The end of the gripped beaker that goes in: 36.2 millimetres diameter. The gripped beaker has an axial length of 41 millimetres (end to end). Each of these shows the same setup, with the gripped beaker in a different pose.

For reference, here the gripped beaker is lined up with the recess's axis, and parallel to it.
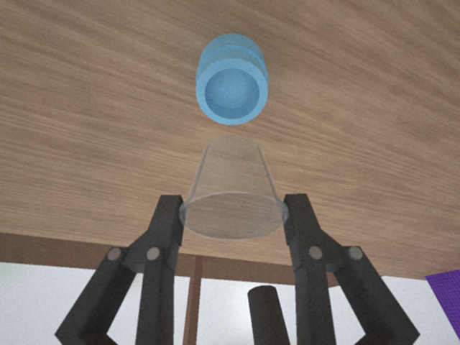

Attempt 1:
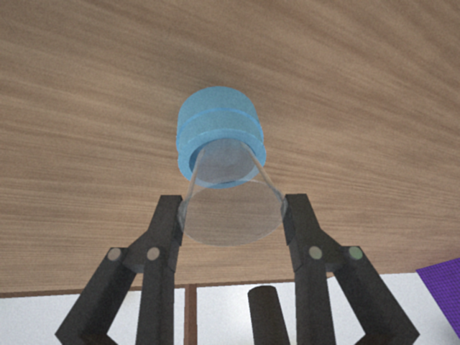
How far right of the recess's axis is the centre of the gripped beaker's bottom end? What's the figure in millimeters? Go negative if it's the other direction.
+1.7

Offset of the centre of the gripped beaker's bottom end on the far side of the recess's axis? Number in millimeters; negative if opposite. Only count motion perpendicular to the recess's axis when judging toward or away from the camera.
-5.9
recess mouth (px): (223, 163)
